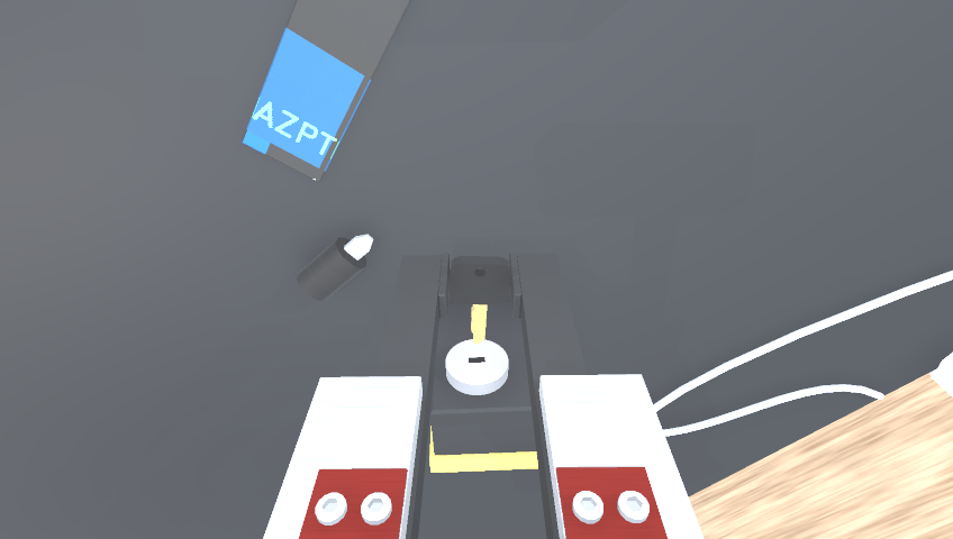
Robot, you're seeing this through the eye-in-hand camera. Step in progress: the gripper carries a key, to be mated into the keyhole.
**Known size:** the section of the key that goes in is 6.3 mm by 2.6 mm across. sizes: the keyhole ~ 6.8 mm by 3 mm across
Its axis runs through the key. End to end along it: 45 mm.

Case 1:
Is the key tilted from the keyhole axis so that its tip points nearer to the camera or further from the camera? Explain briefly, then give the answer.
Tip at (476,340)
30 mm back along its center line: (479,290)
If it were straight, that would be at (475,279)
The difference has a component of 9.4 px nearer to the camera
At about 1.67 px/mm, that's 9.4 / 1.67 = 5.6 mm
Its rear end leans asin(5.6 / 30) = 11° that way, so its tip points further from the camera
Answer: Further
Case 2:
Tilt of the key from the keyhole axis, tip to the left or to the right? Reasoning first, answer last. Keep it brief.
Tip at (476,340)
30 mm back along its center line: (479,290)
If it were straight, that would be at (475,279)
The difference has a component of 3.2 px to the right
At about 2.8 px/mm, that's 3.2 / 2.8 = 1.1 mm
Its rear end leans asin(1.1 / 30) = 2° that way, so its tip points to the left
Answer: Left
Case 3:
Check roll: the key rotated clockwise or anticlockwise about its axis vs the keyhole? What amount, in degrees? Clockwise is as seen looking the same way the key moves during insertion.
2 degrees clockwise
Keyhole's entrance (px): (476,360)
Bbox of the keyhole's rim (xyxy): [468, 357, 485, 362]
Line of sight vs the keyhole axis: 45 degrees
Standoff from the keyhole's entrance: 12.3 mm
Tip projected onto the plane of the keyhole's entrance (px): (476,362)
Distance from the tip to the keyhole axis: 1.6 mm
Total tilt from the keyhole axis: 11 degrees
